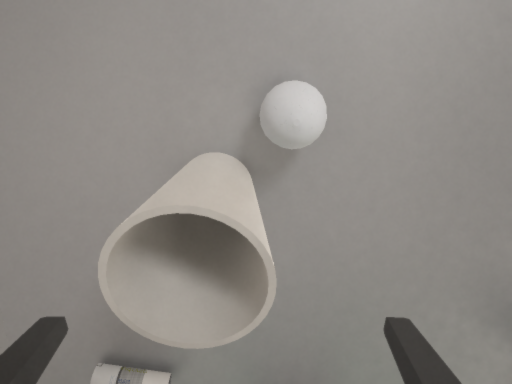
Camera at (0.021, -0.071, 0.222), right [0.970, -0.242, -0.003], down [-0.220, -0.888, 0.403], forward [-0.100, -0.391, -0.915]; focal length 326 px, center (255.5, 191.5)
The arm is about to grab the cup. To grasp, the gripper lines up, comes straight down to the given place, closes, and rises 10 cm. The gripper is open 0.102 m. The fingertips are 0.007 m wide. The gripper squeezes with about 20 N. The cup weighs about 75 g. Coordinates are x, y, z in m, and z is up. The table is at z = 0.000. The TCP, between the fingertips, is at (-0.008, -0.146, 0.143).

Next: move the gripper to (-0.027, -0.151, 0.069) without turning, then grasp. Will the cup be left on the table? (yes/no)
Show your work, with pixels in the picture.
Open fingertips: (111, 229) and (300, 229)
Their height above the table: 0.069 m
Way in: clear.
The fingers overlap it by 0.039 m from their tips.
Width at the pads: 0.076 m
Once gripped, the pads press on it head-on.
Weight: about 75 g
Center of mass: (206, 221), 0.006 m horizontally from the middle of where it's gripped
The pads can hold that.
Answer: no
